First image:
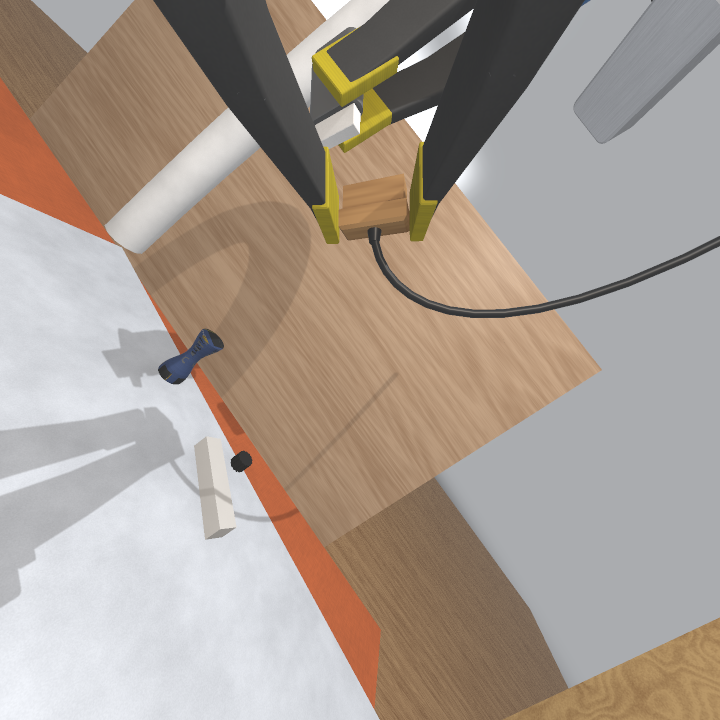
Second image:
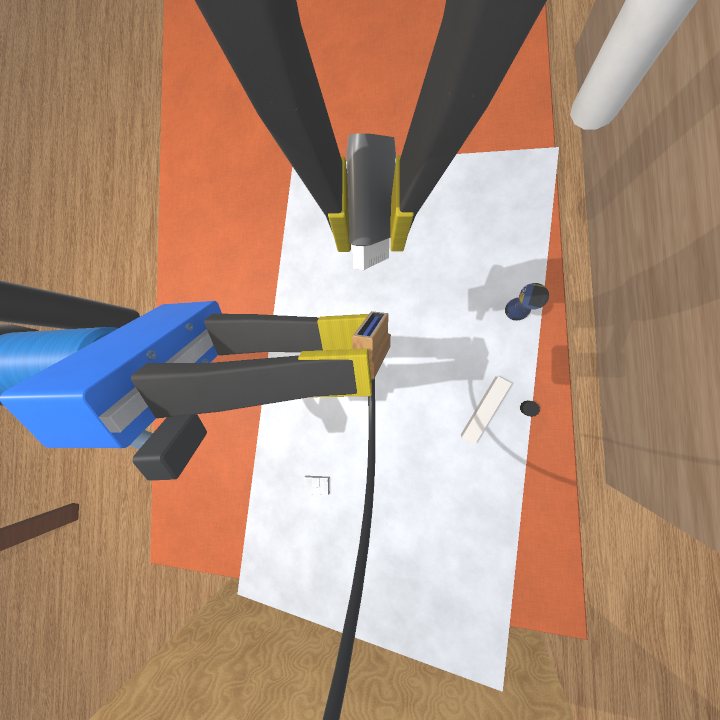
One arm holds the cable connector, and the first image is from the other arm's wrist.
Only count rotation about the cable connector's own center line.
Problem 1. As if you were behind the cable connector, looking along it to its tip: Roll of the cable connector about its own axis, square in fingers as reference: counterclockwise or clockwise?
clockwise
